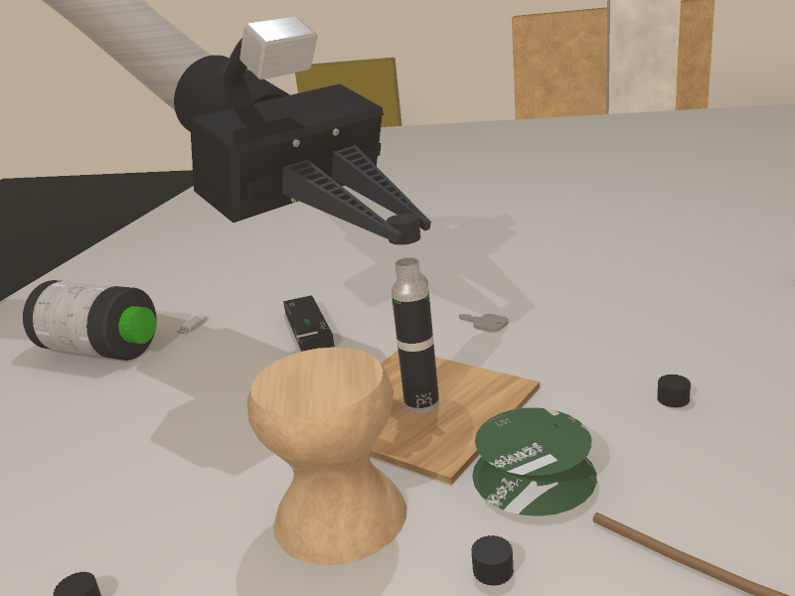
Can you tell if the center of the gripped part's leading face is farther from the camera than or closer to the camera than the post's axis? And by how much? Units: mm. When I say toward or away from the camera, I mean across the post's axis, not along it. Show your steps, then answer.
Leading end at (404, 239), post at (407, 261)
Gap along the axis ≈ 15.5 mm
Pushed straight on, it lands at (407, 261)
Its miss has a component of 0.0 px closer to the camera
Scale that way ≈ 0.56 px/mm
Offset = 0.0 / 0.56 = 0.0 mm
So: 0.0 mm
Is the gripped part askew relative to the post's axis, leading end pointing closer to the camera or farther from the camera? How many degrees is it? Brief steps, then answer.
Leading end at (404, 239)
10 mm back along its center line: (403, 224)
If it were straight, that would be at (403, 224)
The difference has a component of 0.0 px farther from the camera
At about 0.5 px/mm, that's 0.0 / 0.5 = 0.0 mm
Its back end leans asin(0.0 / 10) = 0° that way
So: 0°
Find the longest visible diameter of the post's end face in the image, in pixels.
24
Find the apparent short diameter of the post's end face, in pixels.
9
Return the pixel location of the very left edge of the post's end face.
(395, 263)
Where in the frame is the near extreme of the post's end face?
(407, 266)
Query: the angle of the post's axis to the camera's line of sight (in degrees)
69
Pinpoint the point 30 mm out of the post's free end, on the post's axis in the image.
(402, 217)
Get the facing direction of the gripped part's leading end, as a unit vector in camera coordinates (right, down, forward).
[0.10, 0.91, 0.40]
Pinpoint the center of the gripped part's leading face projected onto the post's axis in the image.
(404, 239)
